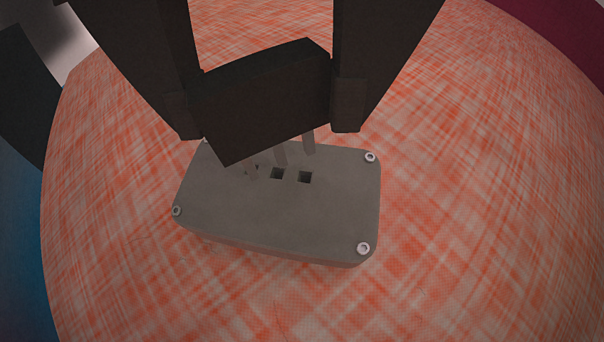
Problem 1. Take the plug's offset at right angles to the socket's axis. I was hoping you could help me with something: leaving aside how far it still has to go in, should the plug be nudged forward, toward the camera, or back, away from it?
back
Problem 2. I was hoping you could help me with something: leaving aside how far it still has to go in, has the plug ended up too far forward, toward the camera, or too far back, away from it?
forward
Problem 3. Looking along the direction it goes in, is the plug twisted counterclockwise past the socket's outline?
Yes.
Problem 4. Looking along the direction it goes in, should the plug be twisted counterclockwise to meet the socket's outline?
No.
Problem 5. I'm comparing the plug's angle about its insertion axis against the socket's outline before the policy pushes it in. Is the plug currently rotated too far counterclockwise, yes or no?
Yes.
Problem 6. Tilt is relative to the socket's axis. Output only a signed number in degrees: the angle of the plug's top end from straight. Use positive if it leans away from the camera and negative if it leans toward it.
2.6
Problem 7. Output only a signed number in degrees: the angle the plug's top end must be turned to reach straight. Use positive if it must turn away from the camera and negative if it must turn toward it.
-2.6
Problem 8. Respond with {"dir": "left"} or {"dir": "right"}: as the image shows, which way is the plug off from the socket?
{"dir": "right"}
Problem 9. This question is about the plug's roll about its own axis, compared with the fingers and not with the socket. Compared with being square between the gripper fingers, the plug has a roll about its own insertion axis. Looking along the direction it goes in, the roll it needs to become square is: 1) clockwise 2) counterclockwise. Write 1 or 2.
1
